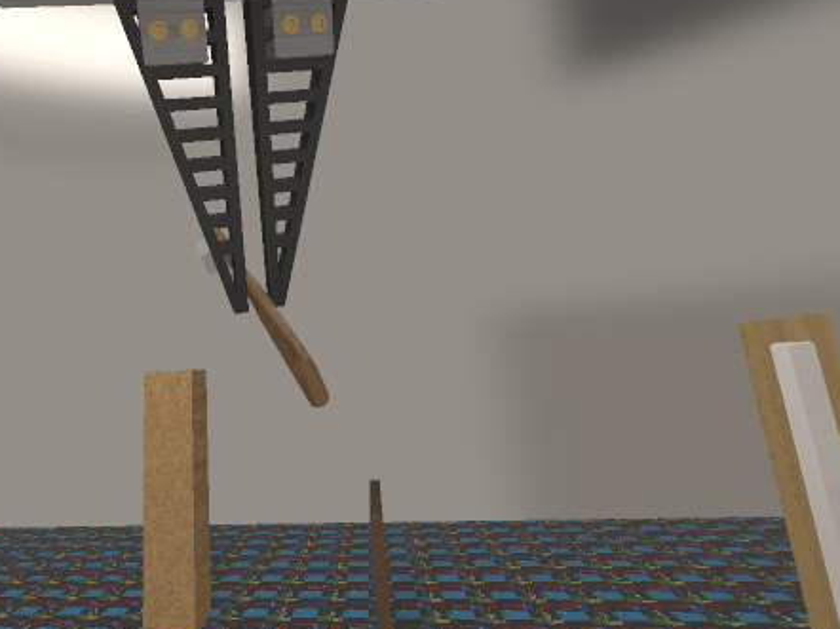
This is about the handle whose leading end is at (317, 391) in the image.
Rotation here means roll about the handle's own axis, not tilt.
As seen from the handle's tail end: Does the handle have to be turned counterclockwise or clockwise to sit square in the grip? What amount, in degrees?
19 deg counterclockwise

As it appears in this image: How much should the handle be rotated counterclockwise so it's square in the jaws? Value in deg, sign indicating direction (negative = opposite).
-19
